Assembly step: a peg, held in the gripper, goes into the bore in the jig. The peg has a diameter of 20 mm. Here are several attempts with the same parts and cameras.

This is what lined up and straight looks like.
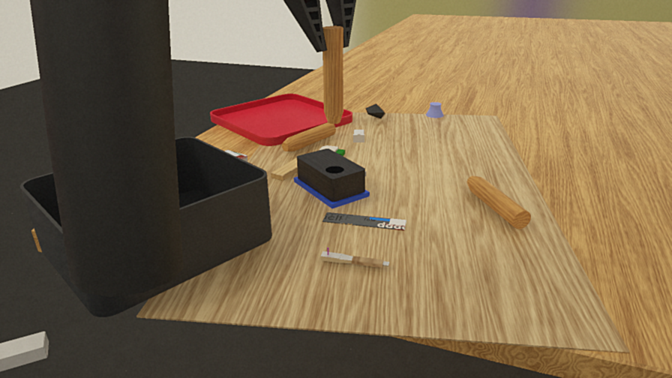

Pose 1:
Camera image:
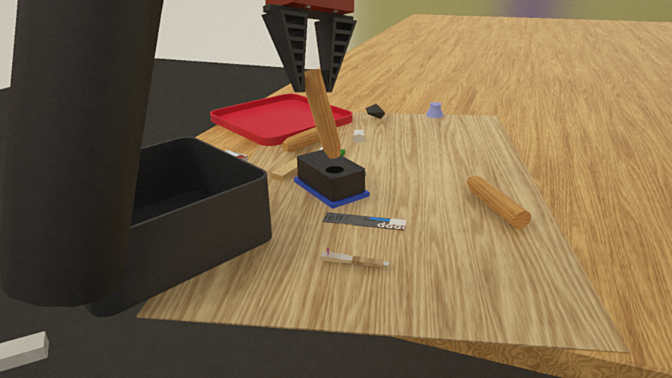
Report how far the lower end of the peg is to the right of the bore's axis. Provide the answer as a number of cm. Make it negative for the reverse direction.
0.01
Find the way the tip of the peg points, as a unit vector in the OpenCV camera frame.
[0.25, 0.82, 0.52]

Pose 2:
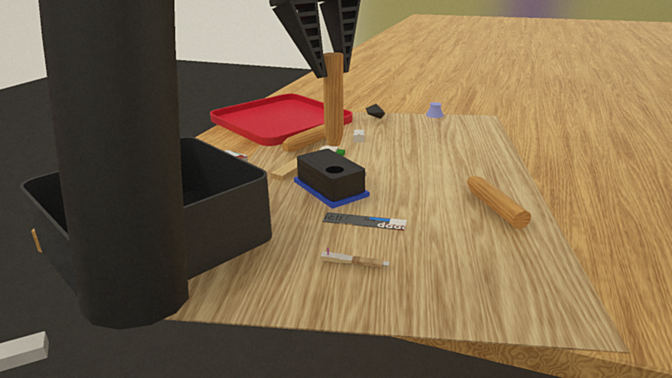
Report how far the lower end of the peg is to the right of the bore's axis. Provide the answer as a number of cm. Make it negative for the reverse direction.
-0.01
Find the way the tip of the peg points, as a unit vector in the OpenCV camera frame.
[0.01, 0.90, 0.45]

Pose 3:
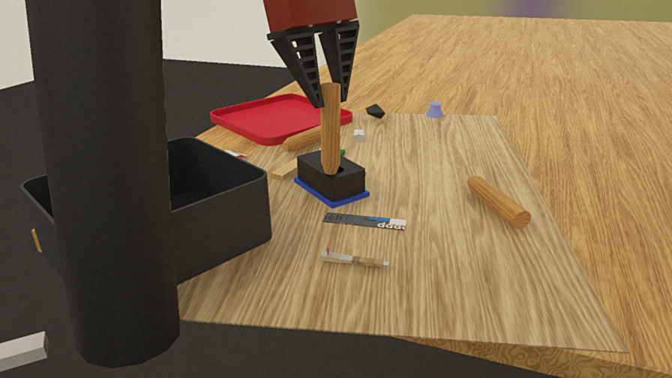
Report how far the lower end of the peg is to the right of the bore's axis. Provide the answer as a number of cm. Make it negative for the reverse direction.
-0.44
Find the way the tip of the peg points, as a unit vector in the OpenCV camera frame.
[0.00, 0.91, 0.42]

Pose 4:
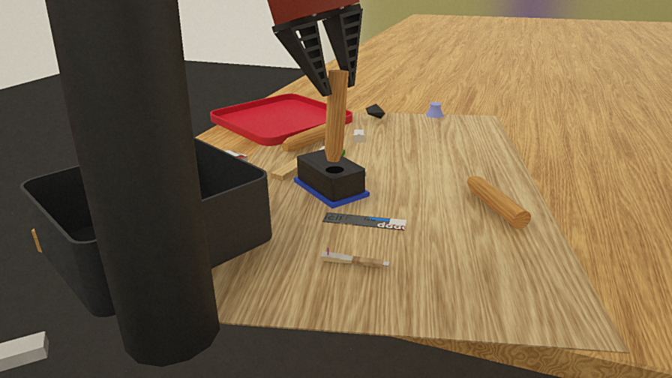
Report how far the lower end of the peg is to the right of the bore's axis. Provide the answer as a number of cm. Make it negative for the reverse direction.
-0.15
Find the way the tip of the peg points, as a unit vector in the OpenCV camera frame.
[-0.06, 0.93, 0.36]

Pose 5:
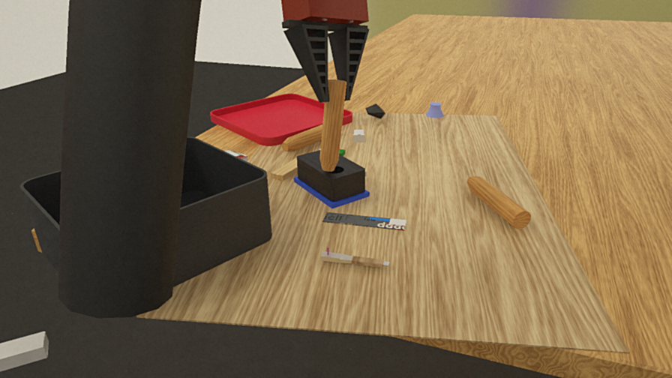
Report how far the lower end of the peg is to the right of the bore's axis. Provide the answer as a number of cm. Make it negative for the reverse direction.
-0.71
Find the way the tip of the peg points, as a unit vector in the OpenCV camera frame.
[-0.10, 0.93, 0.35]

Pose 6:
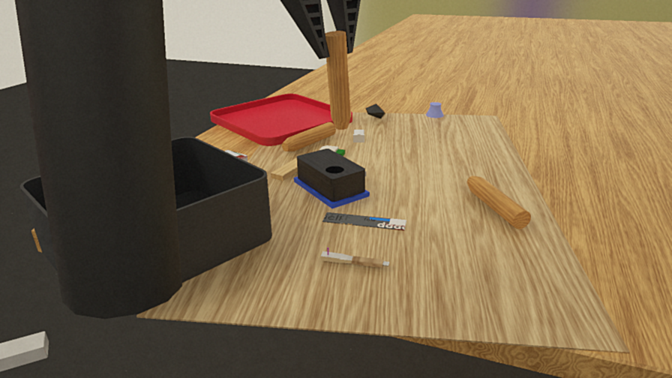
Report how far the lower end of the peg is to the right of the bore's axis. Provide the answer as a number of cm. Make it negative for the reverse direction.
0.81
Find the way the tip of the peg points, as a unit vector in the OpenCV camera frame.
[0.07, 0.85, 0.52]

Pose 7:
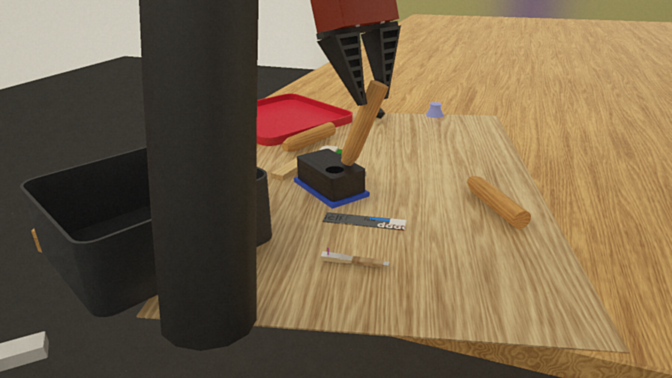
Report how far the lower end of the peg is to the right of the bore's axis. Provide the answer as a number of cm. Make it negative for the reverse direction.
1.30
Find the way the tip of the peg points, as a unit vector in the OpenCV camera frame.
[-0.36, 0.84, 0.41]
